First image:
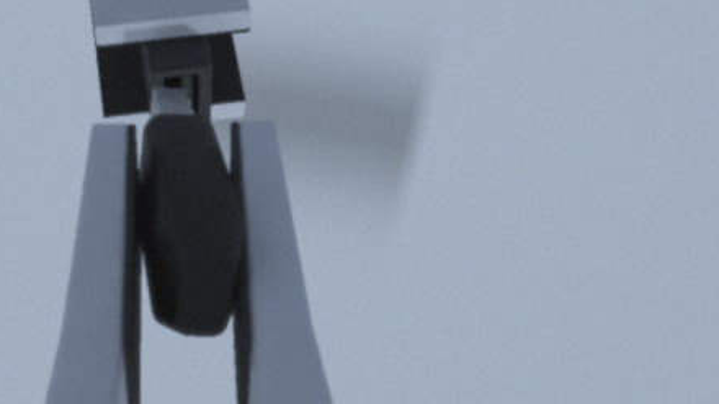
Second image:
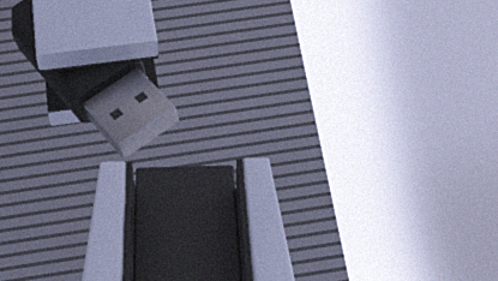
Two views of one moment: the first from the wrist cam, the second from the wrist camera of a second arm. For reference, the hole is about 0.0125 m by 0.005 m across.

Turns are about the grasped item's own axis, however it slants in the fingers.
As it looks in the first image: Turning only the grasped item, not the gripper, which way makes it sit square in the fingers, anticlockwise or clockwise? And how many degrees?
7 degrees anticlockwise
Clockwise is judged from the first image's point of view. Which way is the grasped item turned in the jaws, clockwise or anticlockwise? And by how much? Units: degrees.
7 degrees clockwise
